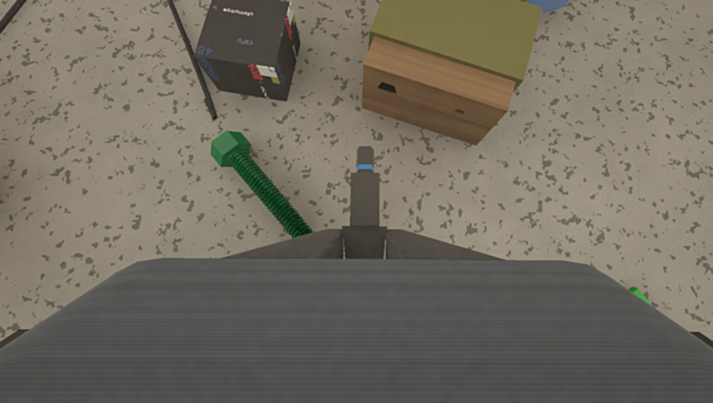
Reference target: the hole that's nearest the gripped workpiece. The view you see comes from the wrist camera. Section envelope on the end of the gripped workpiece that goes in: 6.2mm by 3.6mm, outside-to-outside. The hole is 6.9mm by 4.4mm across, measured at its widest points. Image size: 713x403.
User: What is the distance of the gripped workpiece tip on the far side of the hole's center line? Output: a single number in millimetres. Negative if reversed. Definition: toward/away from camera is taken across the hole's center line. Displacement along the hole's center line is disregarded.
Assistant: 0

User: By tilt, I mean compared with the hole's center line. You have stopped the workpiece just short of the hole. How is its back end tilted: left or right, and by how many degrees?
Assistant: Right, 18.4°

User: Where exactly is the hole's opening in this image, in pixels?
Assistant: (387, 87)

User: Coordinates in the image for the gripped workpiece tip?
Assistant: (365, 147)

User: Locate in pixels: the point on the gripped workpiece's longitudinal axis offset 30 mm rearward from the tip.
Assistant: (364, 234)

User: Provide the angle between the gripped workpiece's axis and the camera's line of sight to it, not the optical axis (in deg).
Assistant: 67.6°

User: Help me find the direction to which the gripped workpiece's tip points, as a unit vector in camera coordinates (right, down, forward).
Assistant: [0.01, -0.98, 0.22]

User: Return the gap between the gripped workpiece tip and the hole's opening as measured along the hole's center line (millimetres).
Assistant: 25 mm

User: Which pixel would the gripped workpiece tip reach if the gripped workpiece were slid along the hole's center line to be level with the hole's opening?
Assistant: (387, 87)

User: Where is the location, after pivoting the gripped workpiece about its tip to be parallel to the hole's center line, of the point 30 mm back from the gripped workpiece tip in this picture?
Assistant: (335, 229)

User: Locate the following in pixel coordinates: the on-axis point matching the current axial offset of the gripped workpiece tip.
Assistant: (365, 147)

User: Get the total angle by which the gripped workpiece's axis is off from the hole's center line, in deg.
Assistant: 18.5°
